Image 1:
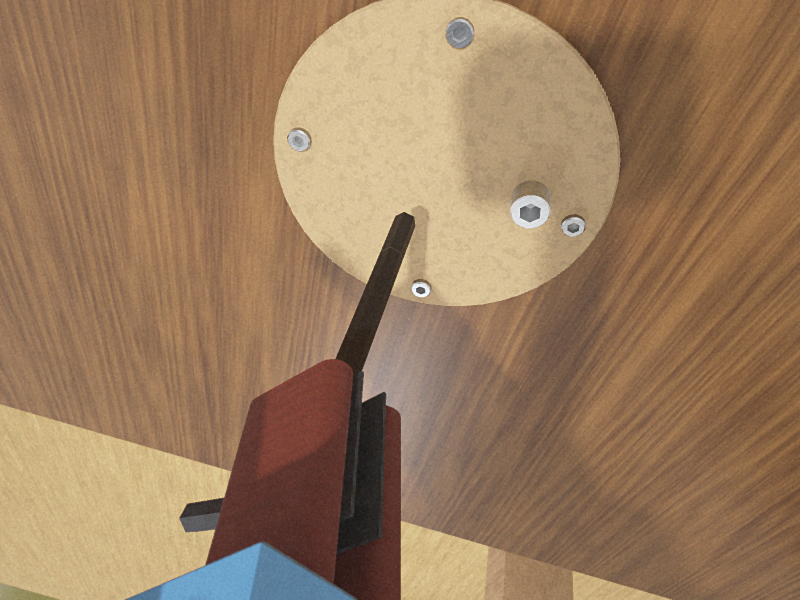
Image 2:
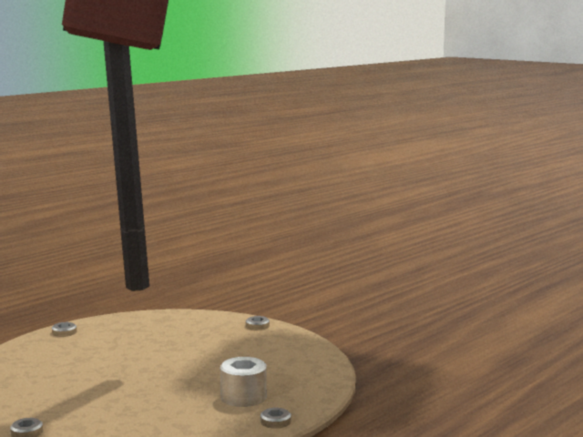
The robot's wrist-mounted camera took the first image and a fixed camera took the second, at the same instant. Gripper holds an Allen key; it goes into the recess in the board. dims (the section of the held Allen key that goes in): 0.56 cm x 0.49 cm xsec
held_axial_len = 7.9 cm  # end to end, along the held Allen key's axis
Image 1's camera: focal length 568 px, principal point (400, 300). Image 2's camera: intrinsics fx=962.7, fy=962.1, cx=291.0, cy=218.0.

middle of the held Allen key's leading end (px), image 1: (405, 220)
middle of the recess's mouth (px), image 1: (530, 213)
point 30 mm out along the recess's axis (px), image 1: (527, 288)
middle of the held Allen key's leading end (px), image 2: (137, 288)
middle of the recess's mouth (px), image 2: (243, 364)
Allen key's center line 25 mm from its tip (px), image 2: (128, 184)
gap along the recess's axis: 0.0122 m
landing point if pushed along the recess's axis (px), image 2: (139, 337)
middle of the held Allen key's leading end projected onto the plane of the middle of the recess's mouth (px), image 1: (414, 194)

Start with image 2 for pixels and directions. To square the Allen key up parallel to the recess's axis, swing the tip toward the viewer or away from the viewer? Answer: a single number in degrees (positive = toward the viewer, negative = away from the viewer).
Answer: -0.8

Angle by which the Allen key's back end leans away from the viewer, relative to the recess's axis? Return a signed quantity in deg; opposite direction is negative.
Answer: 0.8

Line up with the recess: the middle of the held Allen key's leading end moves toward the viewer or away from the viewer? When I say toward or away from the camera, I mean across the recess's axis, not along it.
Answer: toward

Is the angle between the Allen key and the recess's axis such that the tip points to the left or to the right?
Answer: right

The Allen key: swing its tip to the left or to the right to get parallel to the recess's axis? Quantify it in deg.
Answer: left, 2.8°
